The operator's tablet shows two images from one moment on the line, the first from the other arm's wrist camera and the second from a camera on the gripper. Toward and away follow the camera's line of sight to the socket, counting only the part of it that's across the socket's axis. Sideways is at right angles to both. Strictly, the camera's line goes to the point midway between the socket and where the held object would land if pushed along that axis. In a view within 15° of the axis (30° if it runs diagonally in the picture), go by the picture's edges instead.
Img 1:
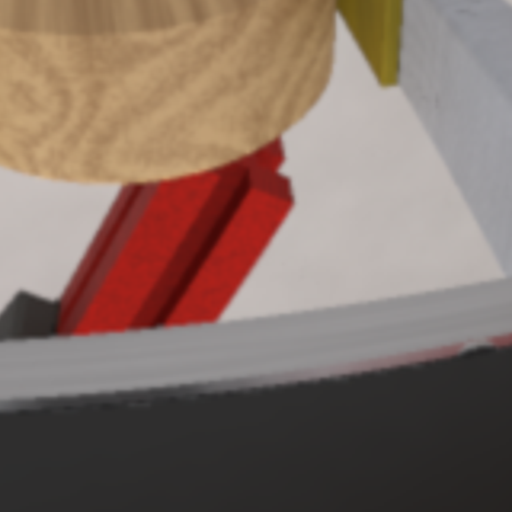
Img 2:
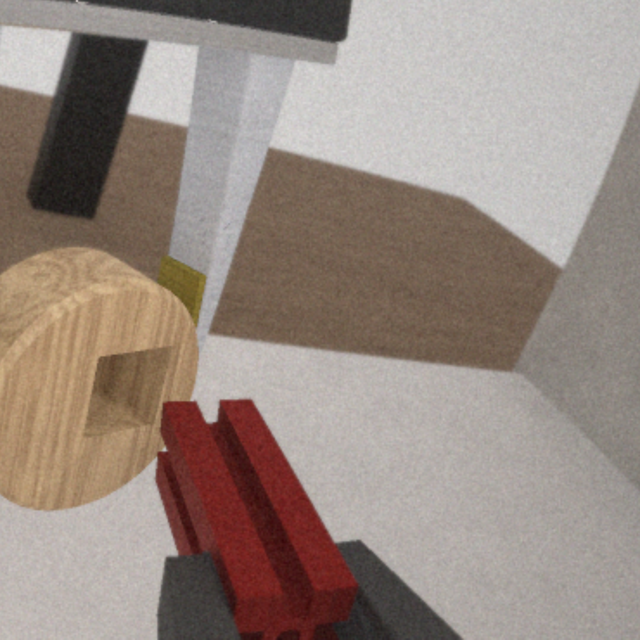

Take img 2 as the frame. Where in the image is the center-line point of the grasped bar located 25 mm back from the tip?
[230, 504]
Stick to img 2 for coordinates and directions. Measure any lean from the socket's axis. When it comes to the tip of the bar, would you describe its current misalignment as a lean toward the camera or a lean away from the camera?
Away
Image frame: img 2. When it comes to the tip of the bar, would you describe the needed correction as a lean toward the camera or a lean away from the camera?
Toward
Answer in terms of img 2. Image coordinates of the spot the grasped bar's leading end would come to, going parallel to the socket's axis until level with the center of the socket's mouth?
[154, 401]
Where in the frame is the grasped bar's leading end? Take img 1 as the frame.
[231, 146]
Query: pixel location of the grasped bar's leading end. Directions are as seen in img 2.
[203, 439]
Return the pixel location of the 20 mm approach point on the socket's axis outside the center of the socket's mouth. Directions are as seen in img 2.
[182, 435]
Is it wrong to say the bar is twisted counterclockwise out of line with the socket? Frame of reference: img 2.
No
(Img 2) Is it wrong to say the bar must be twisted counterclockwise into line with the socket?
Yes
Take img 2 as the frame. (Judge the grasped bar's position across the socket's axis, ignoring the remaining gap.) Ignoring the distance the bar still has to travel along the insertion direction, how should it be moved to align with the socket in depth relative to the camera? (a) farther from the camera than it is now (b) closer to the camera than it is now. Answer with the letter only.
b
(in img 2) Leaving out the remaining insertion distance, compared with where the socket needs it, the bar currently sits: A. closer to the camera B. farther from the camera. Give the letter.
B
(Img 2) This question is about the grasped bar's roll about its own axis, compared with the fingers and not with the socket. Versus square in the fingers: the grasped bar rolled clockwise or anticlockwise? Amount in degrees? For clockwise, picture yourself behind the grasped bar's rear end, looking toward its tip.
0°
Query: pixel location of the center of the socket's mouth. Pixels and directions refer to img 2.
[127, 392]
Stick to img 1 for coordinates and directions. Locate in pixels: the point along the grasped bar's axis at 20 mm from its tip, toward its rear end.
[175, 240]
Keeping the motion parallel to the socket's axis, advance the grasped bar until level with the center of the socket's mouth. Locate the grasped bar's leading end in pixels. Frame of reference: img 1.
[230, 45]
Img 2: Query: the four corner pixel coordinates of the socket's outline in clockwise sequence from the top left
[98, 356], [172, 345], [154, 423], [82, 439]
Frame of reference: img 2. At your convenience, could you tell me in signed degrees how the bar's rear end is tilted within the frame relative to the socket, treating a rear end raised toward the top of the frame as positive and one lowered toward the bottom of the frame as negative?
-15°
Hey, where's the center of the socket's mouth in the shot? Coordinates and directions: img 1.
[174, 66]
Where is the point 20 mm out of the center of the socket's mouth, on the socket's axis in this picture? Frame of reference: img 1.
[178, 177]
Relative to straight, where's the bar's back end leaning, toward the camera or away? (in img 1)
It's leaning toward the camera.
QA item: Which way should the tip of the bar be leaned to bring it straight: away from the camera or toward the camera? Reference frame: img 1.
The tip should be leaned 5° toward the camera.
